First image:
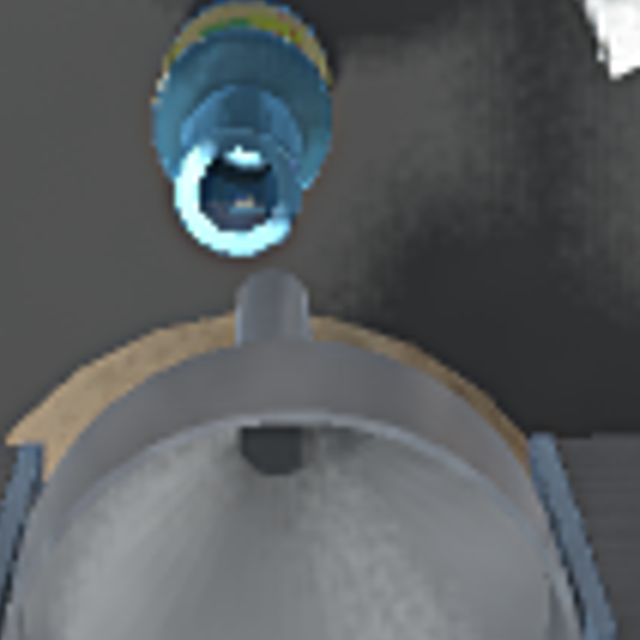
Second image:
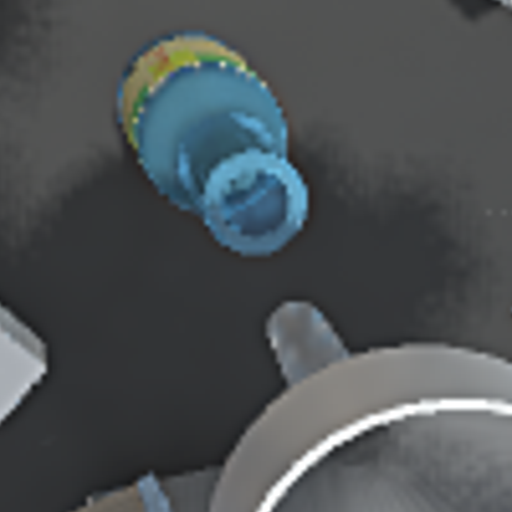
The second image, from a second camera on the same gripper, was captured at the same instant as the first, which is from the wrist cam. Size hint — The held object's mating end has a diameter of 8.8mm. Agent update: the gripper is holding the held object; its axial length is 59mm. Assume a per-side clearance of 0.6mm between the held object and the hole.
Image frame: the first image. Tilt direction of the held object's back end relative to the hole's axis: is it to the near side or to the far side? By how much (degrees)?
far side, 2.6 deg
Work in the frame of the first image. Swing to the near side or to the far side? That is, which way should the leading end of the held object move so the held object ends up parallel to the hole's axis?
far side
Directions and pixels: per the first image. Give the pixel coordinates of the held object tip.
(272, 303)
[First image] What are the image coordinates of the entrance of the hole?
(238, 192)
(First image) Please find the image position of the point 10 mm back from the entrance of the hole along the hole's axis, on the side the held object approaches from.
(236, 221)
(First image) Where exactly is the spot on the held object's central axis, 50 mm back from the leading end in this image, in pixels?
(288, 618)
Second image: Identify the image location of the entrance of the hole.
(255, 203)
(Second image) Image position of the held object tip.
(297, 329)
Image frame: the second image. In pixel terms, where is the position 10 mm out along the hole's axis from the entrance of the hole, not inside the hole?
(273, 230)
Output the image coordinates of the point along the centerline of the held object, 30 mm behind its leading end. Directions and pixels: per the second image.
(366, 455)
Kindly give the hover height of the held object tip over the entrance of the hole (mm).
35.4 mm
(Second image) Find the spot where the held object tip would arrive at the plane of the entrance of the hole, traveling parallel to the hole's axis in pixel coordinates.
(230, 219)
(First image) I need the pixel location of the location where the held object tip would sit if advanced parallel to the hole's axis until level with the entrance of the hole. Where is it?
(273, 187)
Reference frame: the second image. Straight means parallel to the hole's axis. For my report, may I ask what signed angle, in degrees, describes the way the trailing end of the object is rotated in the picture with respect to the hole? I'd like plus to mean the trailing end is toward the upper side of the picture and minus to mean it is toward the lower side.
+1.8°
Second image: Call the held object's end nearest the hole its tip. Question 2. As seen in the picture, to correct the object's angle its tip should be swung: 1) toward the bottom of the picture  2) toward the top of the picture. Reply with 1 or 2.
2
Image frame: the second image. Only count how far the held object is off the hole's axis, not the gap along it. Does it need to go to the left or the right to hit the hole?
right
